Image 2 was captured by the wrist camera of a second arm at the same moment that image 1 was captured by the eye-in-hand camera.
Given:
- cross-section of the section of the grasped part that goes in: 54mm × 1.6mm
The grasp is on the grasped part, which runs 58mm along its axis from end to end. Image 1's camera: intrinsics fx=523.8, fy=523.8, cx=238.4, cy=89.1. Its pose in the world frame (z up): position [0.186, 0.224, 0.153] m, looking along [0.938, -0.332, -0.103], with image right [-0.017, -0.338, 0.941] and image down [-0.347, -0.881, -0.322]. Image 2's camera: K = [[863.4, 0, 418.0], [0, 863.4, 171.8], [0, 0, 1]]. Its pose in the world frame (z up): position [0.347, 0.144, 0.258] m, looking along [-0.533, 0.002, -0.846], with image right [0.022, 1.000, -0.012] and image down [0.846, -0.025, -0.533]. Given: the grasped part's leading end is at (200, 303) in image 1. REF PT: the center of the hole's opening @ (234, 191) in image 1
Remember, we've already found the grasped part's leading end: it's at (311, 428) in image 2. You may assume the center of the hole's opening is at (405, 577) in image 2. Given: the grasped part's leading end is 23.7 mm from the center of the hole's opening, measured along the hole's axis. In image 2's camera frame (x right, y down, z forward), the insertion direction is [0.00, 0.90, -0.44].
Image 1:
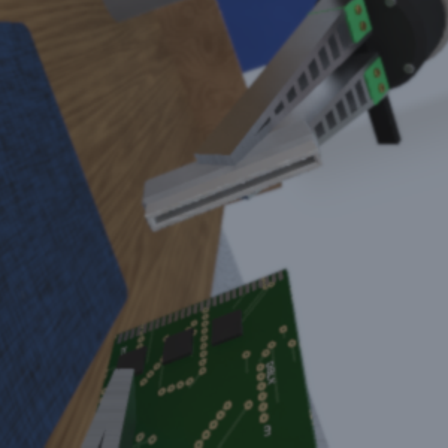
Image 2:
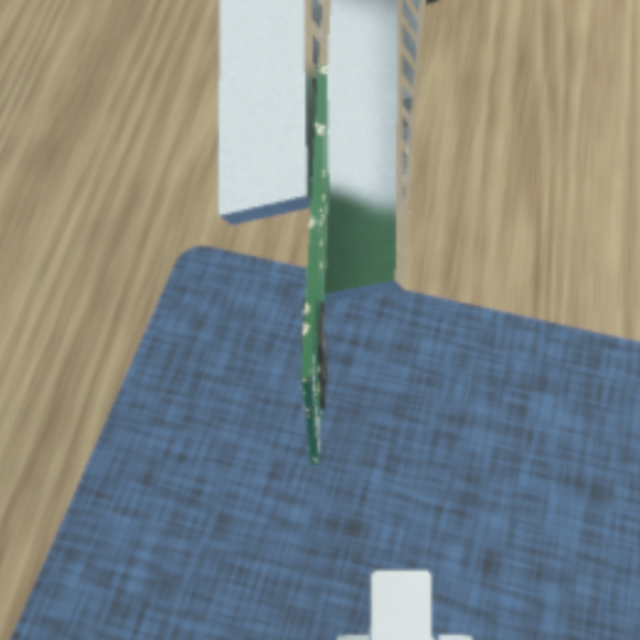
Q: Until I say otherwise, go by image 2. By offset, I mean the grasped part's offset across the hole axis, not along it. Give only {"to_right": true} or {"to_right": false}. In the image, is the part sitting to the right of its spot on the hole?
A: {"to_right": false}

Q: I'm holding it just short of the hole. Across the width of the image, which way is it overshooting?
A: To the left.

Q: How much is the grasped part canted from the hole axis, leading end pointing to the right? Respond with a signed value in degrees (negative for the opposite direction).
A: 1

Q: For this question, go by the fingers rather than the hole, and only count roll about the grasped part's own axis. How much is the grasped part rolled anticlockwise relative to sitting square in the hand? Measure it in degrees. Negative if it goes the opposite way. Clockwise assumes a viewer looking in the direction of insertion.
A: 27

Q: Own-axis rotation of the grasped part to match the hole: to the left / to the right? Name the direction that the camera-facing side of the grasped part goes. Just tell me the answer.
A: Left

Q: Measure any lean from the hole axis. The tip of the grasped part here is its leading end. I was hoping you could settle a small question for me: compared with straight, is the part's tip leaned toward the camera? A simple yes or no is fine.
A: Yes

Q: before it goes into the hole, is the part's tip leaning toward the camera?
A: yes

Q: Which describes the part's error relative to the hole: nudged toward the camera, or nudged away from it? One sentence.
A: It's nudged away from the camera.

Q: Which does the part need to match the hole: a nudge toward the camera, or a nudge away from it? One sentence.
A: It needs a nudge toward the camera.
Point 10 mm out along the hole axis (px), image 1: (237, 207)
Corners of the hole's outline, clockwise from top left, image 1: (153, 219), (313, 156), (316, 162), (156, 225)
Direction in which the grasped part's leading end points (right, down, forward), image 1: [-0.02, -0.34, 0.94]
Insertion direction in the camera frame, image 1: [-0.10, -0.29, 0.95]
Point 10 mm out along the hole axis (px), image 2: (405, 501)
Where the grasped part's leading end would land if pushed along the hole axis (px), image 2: (302, 580)
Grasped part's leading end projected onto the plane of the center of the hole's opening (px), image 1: (197, 254)

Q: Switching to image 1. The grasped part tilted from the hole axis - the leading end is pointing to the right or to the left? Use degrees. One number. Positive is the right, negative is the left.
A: 5

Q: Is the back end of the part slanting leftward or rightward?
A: It slants leftward.

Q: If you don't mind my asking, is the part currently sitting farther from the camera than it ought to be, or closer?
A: farther
